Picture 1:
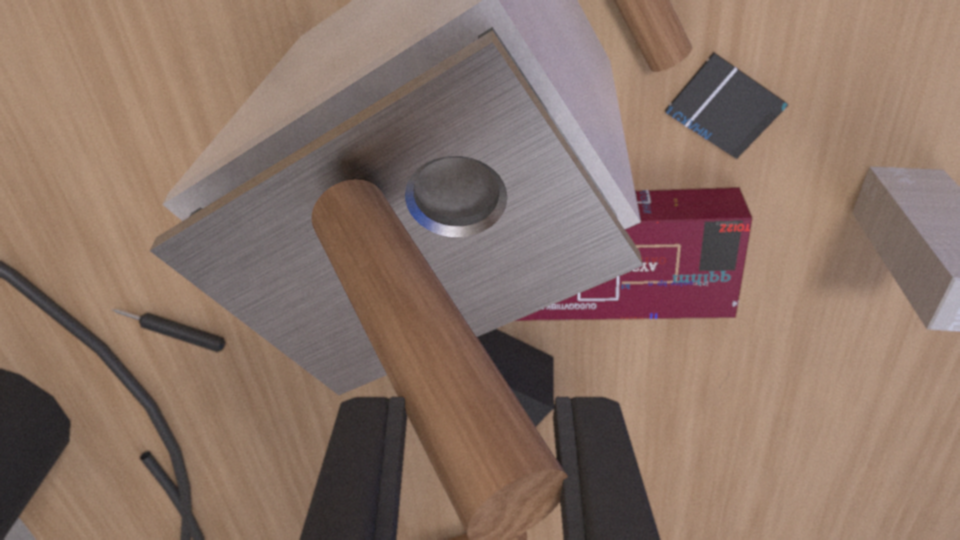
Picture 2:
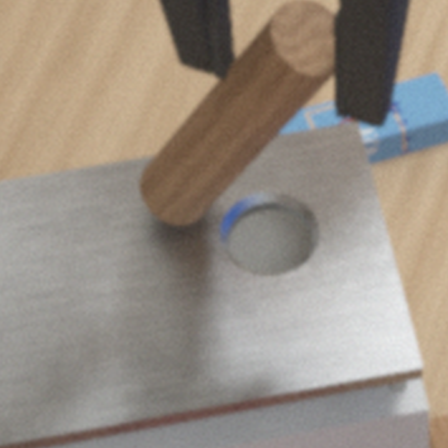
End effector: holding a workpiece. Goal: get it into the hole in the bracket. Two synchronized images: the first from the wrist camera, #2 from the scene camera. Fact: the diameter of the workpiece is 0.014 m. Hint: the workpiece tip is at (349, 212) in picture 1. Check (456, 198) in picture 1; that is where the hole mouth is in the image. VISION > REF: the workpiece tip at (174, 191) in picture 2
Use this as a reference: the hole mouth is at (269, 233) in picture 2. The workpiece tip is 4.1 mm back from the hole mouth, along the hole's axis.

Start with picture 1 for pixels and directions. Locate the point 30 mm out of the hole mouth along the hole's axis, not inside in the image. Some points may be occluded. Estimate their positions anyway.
(451, 318)
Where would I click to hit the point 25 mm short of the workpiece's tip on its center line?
(399, 300)
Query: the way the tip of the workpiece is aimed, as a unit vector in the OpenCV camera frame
[-0.44, -0.61, 0.66]
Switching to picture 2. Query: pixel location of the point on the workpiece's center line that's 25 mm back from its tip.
(222, 136)
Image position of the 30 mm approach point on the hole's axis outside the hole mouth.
(263, 140)
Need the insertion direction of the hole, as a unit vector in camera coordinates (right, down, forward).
[-0.04, 0.44, 0.90]
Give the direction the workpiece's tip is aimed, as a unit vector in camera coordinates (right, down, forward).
[-0.46, 0.27, 0.85]
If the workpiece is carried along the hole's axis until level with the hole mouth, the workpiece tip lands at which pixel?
(176, 203)
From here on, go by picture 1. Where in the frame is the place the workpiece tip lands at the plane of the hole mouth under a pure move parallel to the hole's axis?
(352, 198)
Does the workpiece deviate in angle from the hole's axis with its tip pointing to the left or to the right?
left
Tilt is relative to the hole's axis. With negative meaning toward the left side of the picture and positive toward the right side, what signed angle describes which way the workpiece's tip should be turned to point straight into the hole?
+25.5°
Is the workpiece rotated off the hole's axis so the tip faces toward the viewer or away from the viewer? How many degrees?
away, 5.9 degrees
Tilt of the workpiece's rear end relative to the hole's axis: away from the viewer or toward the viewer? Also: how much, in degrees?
toward, 5.9 degrees
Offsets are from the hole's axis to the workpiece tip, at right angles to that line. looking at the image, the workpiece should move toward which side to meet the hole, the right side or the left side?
the right side
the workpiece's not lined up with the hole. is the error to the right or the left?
to the left
